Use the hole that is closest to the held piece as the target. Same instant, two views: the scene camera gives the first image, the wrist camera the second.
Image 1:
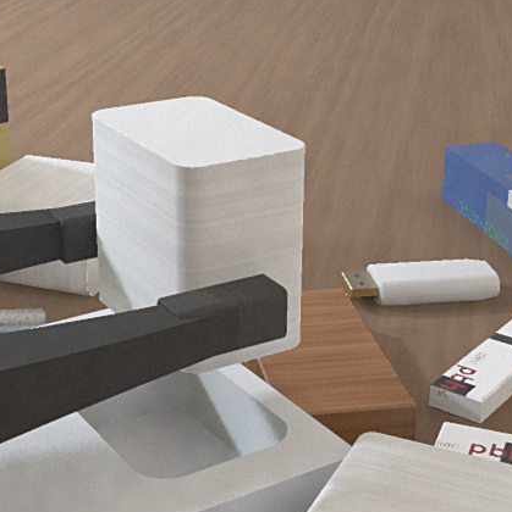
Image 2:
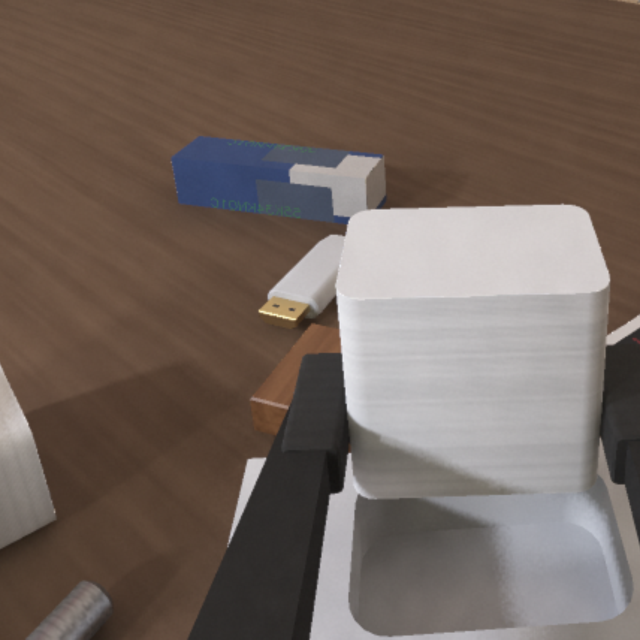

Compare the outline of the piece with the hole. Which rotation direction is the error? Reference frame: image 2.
Clockwise
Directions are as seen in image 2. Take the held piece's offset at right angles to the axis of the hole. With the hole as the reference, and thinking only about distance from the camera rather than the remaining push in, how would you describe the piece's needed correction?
Closer to the camera
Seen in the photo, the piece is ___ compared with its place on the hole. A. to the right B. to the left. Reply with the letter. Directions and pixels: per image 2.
B
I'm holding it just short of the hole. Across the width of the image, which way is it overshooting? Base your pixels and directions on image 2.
To the left.
